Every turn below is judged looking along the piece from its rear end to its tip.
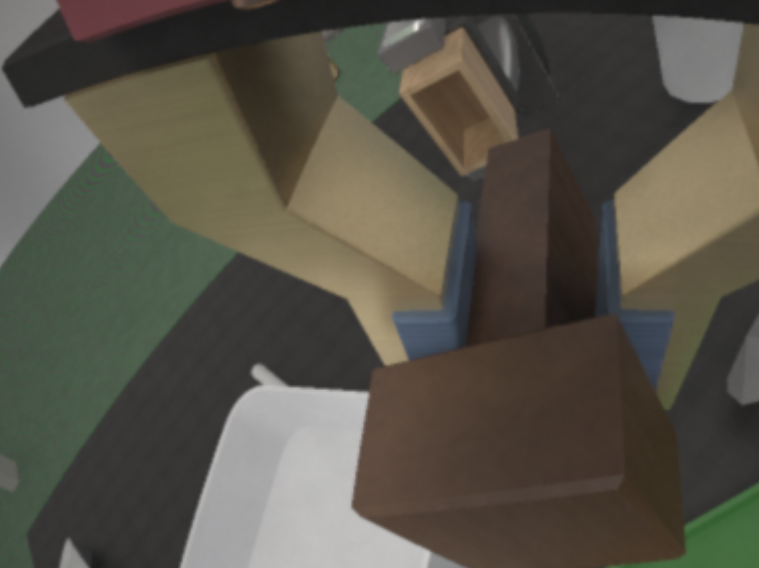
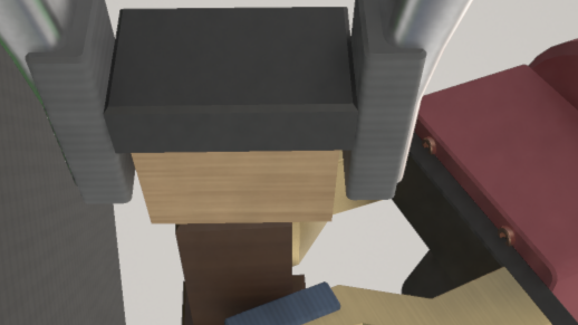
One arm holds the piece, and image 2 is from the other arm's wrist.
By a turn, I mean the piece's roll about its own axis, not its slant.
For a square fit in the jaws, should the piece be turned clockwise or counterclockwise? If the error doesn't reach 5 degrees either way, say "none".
clockwise
